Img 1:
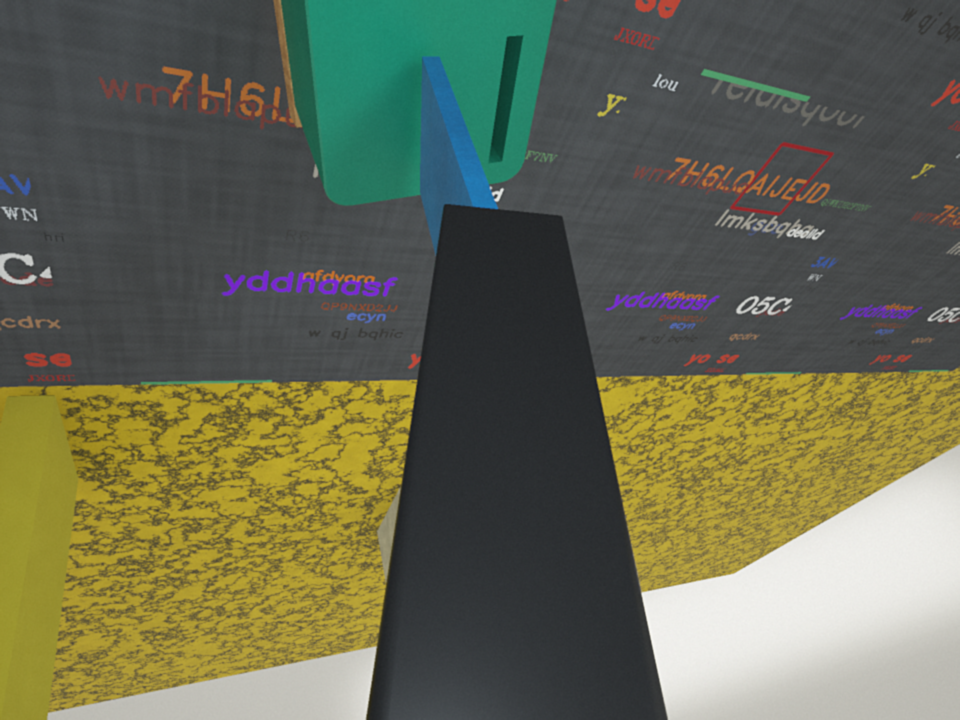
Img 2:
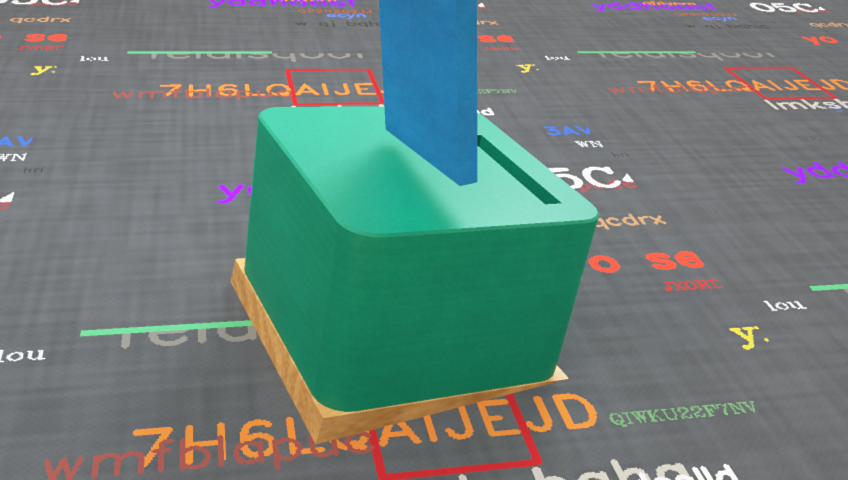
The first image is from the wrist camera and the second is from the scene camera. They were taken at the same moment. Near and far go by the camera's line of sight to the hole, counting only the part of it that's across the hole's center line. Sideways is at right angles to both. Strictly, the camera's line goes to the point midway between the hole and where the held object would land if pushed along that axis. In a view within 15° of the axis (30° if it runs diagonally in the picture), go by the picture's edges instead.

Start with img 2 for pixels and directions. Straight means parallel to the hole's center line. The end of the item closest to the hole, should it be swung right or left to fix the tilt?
It should be swung left.
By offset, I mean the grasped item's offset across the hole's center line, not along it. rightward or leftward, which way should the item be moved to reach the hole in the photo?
rightward
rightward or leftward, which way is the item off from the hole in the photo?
leftward
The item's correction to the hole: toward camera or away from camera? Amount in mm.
Away from camera, 13 mm.
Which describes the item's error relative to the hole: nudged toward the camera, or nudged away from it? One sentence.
It's nudged toward the camera.
